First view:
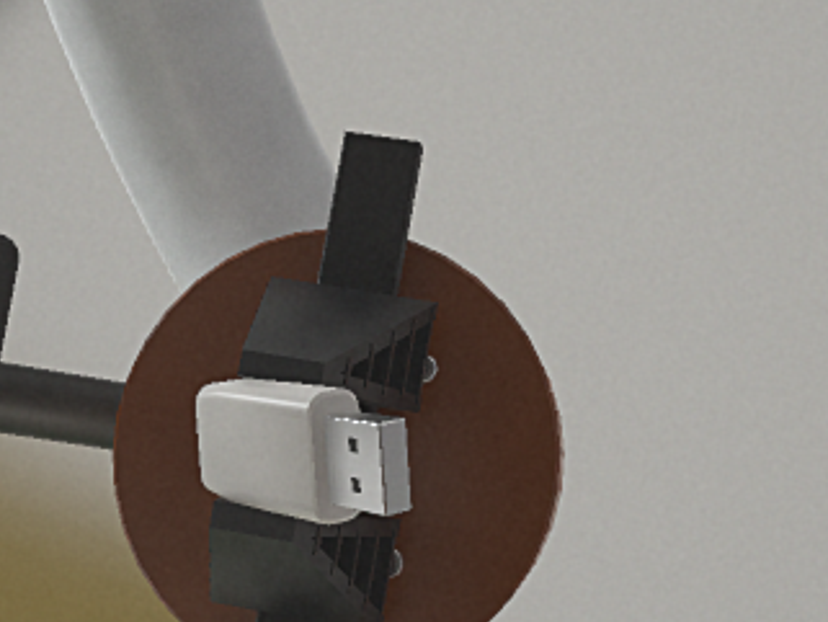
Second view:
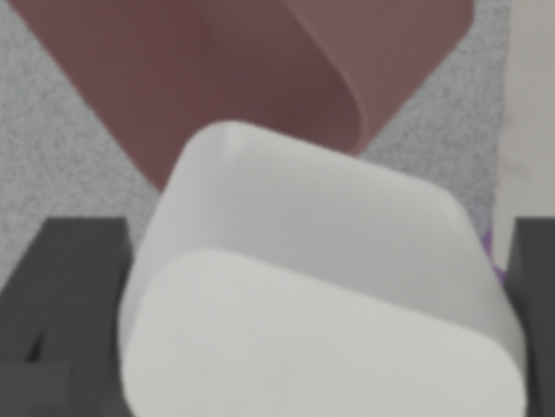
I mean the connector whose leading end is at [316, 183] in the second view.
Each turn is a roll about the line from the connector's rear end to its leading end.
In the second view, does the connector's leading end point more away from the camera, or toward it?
away
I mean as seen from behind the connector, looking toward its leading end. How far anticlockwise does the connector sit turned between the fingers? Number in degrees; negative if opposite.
-18
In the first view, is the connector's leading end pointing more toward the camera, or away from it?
toward
